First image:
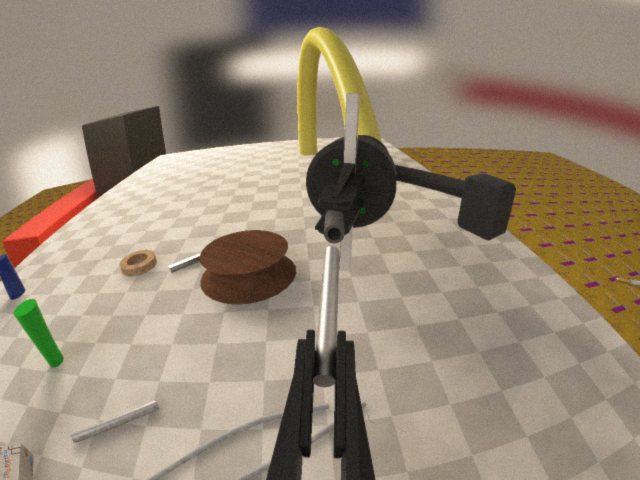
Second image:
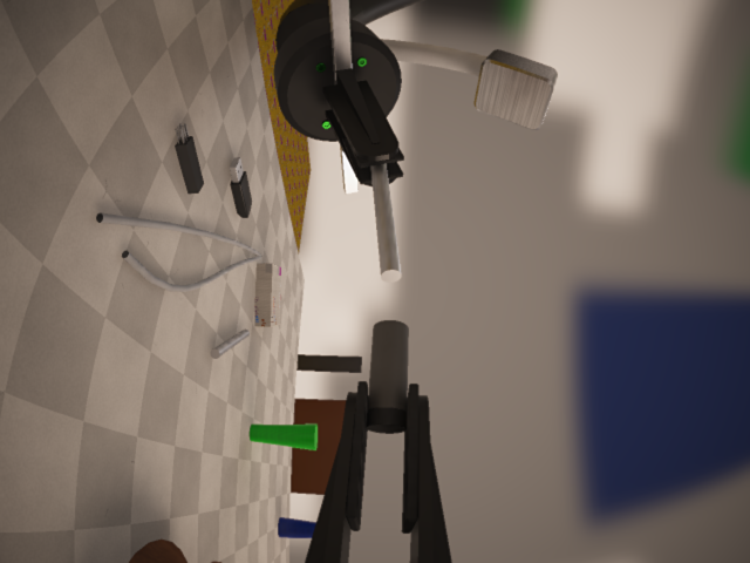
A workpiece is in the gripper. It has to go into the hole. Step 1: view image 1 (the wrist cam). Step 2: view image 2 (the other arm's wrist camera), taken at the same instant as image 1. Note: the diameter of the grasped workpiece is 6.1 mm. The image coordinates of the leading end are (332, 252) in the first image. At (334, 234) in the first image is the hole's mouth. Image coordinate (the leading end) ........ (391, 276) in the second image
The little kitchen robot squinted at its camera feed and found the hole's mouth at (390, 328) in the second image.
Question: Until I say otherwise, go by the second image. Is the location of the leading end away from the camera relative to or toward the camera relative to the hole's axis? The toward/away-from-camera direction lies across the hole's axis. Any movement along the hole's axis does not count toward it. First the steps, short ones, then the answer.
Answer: The second image: leading end at (391, 276), hole at (390, 328)
The first image: leading end at (332, 252), hole at (334, 234)
Let g be the gap along the axis, d the offset away from the second image's camera, and s the offset to the right in the second image
s ≈ -0.6 mm
In the second image it looks 15.4 mm out along the axis: 0.88 g - 0.48 d = 15.4
In the first image it looks -0.9 mm across the axis (right is positive): -1.0 d + 0.04 s = -0.9
Solving: g = 18.0 mm, d = 0.9 mm
Answer: Away

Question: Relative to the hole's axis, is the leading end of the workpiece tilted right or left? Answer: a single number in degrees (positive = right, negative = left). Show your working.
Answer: Leading end at (391, 276)
50 mm back along its center line: (379, 172)
If it were straight, that would be at (395, 170)
The difference has a component of 16.4 px left
At about 2.63 px/mm, that's 16.4 / 2.63 = 6.2 mm
Its tail end leans asin(6.2 / 50) = 7° that way, so its leading end points right
Answer: 7

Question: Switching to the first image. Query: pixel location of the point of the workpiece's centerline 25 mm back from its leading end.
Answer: (329, 291)

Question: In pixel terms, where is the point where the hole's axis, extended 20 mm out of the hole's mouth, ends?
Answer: (334, 253)

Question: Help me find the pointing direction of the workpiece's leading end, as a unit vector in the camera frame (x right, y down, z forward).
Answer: [0.05, -0.53, 0.85]

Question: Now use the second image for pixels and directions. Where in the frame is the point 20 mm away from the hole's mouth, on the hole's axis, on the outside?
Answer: (393, 269)

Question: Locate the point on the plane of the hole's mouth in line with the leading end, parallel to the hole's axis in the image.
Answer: (388, 330)

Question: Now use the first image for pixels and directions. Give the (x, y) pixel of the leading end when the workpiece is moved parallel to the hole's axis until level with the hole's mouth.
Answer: (332, 235)

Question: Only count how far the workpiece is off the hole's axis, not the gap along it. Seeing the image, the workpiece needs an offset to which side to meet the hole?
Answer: The right

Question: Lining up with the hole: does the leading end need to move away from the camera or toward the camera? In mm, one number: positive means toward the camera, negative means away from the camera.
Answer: 0.6

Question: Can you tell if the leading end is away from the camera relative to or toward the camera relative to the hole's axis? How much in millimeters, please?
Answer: 0.6 mm away
